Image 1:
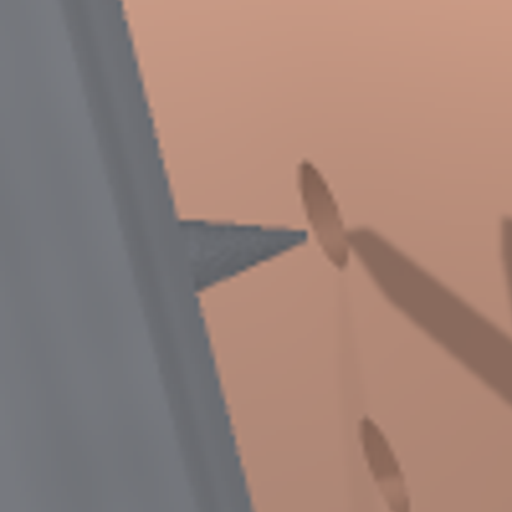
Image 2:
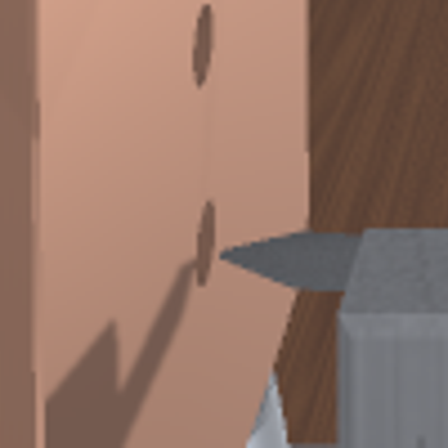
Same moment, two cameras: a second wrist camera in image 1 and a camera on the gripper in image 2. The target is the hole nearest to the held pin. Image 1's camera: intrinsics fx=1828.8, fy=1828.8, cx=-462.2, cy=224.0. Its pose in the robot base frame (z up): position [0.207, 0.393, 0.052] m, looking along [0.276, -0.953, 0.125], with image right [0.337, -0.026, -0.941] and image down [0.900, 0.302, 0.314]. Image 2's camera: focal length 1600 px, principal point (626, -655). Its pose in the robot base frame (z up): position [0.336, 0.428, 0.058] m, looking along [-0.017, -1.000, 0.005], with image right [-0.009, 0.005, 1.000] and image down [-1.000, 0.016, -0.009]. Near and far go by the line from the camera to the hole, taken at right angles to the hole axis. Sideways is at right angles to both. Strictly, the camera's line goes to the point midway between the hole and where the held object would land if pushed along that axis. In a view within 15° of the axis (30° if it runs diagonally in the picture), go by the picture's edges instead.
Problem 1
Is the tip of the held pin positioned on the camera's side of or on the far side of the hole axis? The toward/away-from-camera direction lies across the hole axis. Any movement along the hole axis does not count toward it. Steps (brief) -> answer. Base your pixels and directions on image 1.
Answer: Image 1: tip at (306, 235), hole at (323, 214)
Image 2: tip at (220, 254), hole at (205, 242)
Let g be the gap along the axis, d the offset away from image 1's camera, and s the offset downward in image 1
s ≈ 0.9 mm
In image 1 it looks 1.3 mm out along the axis: 0.97 g + 0.26 d = 1.3
In image 2 it looks 0.9 mm across the axis (down is positive): -0.81 d - 0.59 s = 0.9
Solving: g = 1.8 mm, d = -1.8 mm
Answer: camera's side
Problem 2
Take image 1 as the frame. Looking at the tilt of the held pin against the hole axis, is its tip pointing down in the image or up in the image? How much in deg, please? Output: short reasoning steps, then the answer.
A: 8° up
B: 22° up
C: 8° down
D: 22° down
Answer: Tip at (306, 235)
10 mm back along its center line: (135, 265)
If it were straight, that would be at (142, 287)
The difference has a component of 23.5 px up in the image
At about 16.61 px/mm, that's 23.5 / 16.61 = 1.4 mm
Its tail end leans asin(1.4 / 10) = 8° that way, so its tip points down in the image
Answer: C
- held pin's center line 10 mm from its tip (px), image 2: (334, 262)
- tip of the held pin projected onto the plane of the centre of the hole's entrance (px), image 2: (200, 254)
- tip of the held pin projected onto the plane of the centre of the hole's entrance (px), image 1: (336, 226)
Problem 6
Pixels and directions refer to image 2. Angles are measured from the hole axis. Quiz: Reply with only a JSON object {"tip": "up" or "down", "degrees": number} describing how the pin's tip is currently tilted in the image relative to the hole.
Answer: {"tip": "up", "degrees": 4}
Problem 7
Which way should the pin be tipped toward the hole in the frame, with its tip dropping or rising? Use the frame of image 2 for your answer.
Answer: dropping
